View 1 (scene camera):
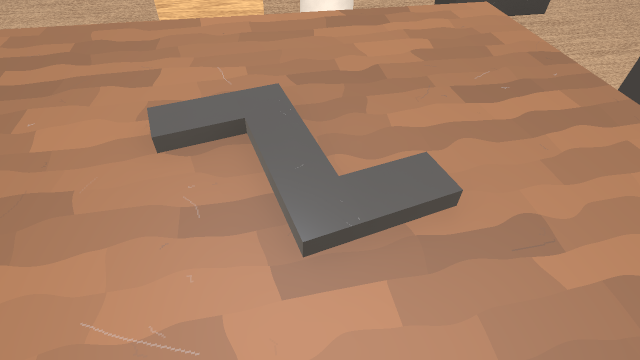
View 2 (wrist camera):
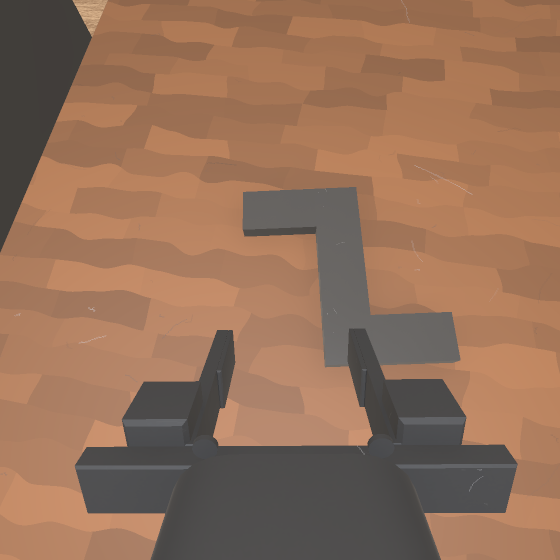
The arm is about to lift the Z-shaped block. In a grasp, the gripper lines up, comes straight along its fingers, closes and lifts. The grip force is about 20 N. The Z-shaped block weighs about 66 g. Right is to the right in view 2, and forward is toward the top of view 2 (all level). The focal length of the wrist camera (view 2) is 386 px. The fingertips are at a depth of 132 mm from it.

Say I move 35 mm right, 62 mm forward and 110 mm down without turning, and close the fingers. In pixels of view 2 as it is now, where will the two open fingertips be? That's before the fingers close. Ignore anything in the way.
(313, 280) and (372, 279)

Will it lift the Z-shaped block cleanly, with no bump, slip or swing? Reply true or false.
true
